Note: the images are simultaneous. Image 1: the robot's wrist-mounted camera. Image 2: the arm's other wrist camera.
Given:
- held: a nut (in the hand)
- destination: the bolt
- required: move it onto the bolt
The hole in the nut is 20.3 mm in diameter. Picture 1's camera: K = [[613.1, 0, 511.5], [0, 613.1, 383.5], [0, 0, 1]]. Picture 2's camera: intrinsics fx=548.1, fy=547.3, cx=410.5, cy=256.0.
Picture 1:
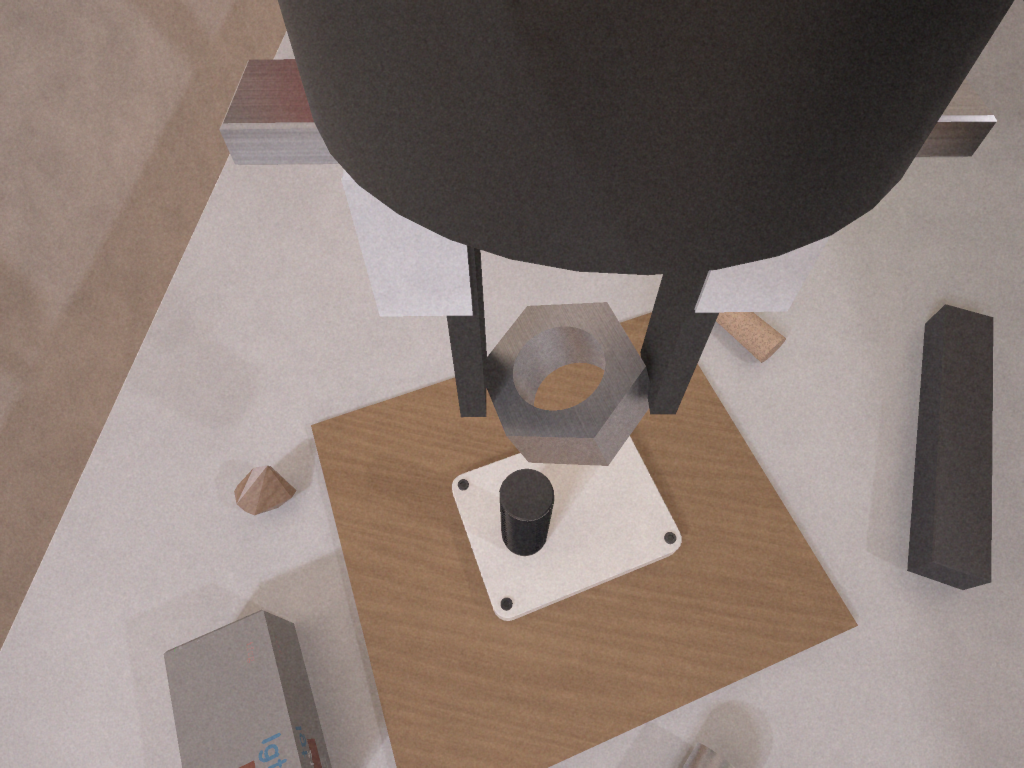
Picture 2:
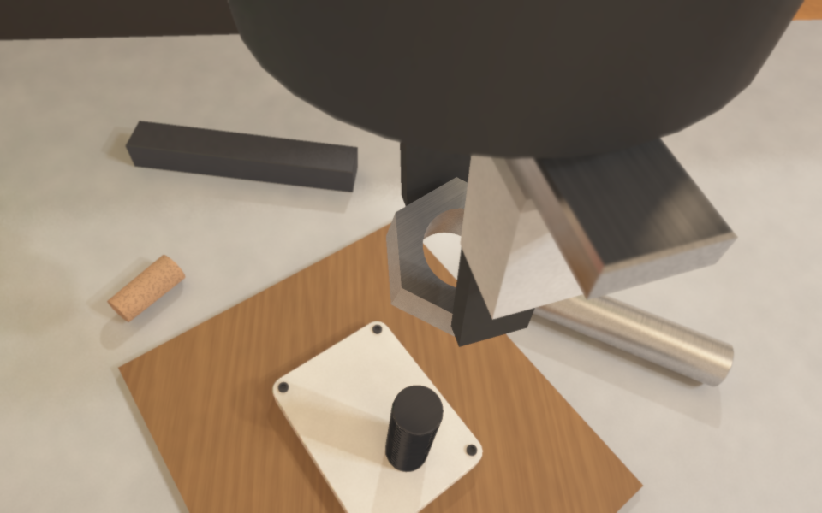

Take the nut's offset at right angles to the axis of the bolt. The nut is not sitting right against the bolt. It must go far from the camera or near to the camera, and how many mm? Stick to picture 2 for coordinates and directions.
Near to the camera, by 10.1 mm.
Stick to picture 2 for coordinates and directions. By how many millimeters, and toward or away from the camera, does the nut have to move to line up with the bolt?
10.1 mm toward the camera.
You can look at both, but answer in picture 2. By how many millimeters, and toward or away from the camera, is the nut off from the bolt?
10.1 mm away from the camera.
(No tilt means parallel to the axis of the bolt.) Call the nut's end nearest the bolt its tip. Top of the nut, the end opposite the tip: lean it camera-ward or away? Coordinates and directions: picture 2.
Away
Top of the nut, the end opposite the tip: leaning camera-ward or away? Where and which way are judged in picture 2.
Camera-ward
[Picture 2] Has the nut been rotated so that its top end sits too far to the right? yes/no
yes
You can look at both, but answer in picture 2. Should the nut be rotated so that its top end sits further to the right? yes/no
no
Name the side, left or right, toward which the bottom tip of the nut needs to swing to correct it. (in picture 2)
right
